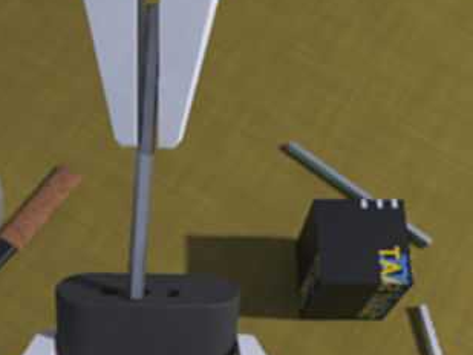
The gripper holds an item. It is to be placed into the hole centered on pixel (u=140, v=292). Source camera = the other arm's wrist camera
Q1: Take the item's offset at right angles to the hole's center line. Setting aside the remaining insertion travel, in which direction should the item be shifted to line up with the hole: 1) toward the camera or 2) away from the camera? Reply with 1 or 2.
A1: 2
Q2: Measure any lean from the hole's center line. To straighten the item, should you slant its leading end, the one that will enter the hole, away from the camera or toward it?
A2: away
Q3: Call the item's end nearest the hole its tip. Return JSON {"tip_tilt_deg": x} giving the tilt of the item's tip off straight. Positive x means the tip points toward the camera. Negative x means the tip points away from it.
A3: {"tip_tilt_deg": 5}
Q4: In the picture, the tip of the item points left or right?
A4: left
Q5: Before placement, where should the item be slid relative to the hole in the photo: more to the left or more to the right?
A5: It should be slid more to the right.
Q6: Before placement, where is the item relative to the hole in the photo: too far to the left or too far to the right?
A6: It's too far to the left.
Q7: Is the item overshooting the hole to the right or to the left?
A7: left
